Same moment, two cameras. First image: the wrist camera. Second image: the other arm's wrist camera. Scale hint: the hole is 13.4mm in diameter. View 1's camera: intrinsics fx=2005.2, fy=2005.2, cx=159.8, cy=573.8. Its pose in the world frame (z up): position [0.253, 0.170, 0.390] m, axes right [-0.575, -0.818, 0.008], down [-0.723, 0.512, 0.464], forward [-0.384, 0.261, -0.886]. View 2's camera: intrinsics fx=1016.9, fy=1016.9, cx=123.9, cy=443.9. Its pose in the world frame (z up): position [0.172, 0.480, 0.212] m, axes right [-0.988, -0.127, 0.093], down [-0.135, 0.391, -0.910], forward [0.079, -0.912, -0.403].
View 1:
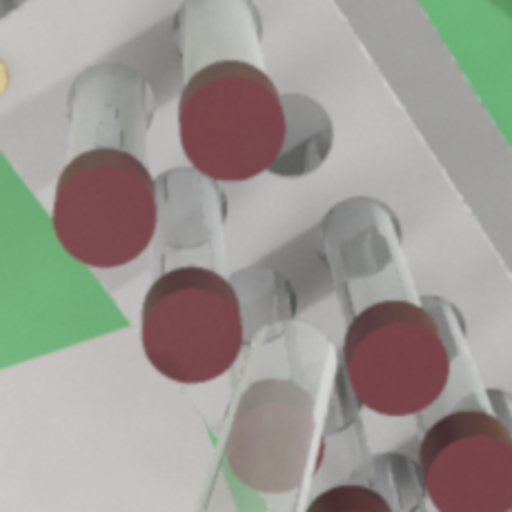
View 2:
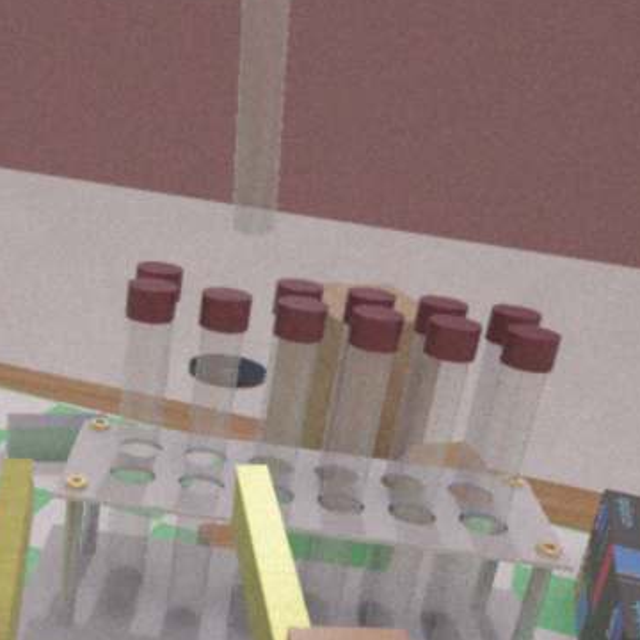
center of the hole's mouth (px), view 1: (290, 136)
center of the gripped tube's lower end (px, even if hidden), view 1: (292, 357)
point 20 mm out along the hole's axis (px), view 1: (299, 174)
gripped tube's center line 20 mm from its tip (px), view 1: (274, 423)
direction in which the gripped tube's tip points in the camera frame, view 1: [0.16, -0.47, 0.87]
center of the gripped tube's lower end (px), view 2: (253, 228)
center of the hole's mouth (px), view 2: (205, 456)
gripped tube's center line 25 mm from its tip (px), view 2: (258, 133)
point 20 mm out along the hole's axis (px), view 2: (213, 394)
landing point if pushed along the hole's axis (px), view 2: (218, 469)
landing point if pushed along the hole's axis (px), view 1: (262, 189)

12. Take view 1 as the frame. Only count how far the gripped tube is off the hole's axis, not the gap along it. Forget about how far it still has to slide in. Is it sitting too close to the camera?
No

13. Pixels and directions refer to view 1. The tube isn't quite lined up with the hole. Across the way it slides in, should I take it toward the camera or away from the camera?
toward

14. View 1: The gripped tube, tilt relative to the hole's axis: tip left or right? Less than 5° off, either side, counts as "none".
right

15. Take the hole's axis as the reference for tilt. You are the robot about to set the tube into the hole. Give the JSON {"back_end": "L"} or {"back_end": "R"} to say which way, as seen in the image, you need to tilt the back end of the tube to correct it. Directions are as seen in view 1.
{"back_end": "R"}

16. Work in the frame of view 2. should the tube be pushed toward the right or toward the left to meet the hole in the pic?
toward the left

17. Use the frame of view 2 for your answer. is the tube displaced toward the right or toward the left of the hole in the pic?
toward the right
